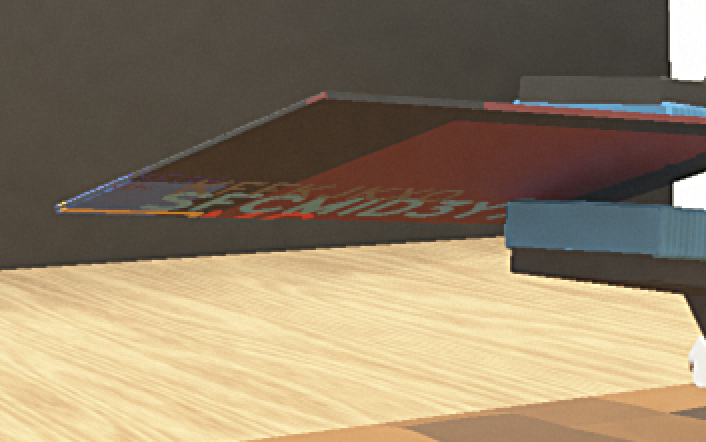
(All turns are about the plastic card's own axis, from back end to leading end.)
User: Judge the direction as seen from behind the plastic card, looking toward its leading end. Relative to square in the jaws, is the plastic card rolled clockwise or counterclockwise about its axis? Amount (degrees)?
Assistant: 15° clockwise

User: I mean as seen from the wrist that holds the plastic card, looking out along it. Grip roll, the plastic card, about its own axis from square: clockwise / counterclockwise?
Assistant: clockwise

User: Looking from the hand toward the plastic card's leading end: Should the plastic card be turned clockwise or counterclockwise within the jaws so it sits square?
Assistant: counterclockwise
